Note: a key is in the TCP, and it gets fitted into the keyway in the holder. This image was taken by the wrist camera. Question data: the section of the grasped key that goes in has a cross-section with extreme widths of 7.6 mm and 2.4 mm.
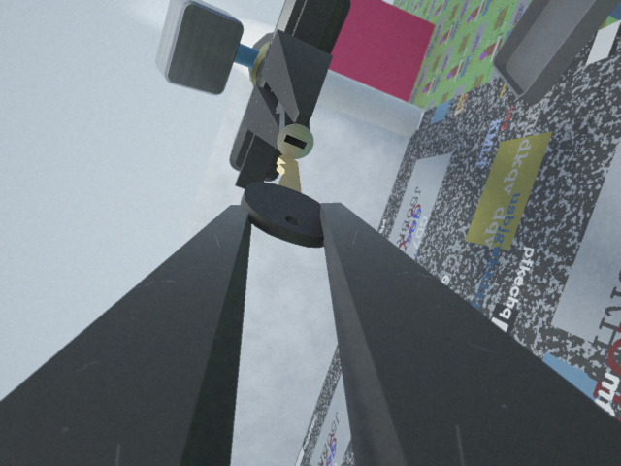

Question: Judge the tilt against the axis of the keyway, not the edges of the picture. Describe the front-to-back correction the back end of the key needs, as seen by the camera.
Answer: Leaning away from the camera
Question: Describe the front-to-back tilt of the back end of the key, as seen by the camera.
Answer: Leaning toward the camera
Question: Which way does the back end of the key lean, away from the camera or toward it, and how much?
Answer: Toward the camera, 6 degrees.
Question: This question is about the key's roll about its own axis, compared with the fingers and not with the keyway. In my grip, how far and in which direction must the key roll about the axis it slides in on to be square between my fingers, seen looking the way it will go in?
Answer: 23° counterclockwise
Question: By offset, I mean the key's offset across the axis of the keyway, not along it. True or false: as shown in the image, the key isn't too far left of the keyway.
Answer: False
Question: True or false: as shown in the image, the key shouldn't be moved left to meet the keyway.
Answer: True
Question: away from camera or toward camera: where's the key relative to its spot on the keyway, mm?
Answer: away from camera, 6.4 mm
